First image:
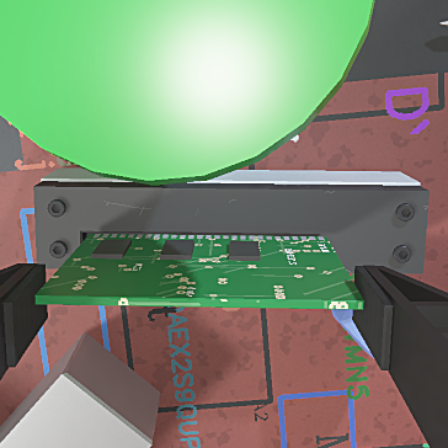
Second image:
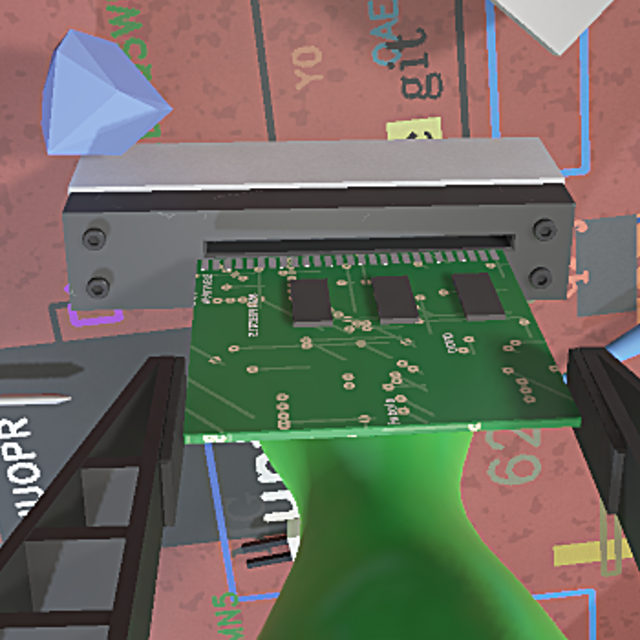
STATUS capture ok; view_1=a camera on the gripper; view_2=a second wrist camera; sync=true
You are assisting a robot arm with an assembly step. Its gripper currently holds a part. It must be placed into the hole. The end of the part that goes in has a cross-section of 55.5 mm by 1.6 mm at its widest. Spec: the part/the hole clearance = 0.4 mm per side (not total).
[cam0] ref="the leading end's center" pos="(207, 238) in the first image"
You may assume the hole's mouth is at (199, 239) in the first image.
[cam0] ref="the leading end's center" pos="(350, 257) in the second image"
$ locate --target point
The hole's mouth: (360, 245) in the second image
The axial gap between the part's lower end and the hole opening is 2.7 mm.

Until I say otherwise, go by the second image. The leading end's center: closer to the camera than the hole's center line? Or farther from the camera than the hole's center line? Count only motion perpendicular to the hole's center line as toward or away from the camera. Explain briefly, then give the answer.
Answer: The second image: leading end at (350, 257), hole at (360, 245)
The first image: leading end at (207, 238), hole at (199, 239)
Let g be the gap along the axis, d the offset away from the second image's camera, and s the offset to the right in the second image
s ≈ -2.0 mm
In the second image it looks 1.9 mm out along the axis: 0.48 g + 0.88 d + 0.01 s = 1.9
In the first image it looks -0.5 mm out along the axis: 0.23 g - 0.94 d + 0.25 s = -0.5
Solving: g = 2.8 mm, d = 0.7 mm
Answer: farther
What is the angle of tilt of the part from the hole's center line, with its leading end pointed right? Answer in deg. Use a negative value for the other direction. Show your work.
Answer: Leading end at (350, 257)
30 mm back along its center line: (369, 353)
If it were straight, that would be at (365, 353)
The difference has a component of 3.6 px right
At about 6.45 px/mm, that's 3.6 / 6.45 = 0.6 mm
Its rear end leans asin(0.6 / 30) = 1° that way, so its leading end points left
Answer: -1
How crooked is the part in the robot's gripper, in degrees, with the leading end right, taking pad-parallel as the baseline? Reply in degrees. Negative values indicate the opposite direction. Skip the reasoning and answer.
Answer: -2
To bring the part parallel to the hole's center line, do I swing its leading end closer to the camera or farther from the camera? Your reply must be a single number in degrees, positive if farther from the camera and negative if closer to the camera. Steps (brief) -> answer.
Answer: If it were straight, the part would be seen about 29° from end-on
It's seen about 30° from end-on
Its rear end leans 30 - 29 = 1° farther from the camera, so its leading end points closer to the camera
Answer: +1
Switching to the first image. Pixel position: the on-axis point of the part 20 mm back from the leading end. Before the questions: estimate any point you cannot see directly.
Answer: (204, 259)
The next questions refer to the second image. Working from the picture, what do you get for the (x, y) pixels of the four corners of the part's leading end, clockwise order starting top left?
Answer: (201, 259), (497, 248), (497, 256), (202, 266)
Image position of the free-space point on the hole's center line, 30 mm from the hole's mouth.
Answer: (376, 337)
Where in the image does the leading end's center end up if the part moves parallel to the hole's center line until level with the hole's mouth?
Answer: (349, 250)
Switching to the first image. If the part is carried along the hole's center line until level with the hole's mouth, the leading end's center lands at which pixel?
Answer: (207, 235)
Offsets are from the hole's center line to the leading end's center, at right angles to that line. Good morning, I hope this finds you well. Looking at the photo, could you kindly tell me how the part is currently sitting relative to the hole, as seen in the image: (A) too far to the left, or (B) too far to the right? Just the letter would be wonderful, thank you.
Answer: B
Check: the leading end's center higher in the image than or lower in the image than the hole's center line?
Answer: higher
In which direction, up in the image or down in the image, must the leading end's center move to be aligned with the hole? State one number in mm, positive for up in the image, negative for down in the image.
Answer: -1.0
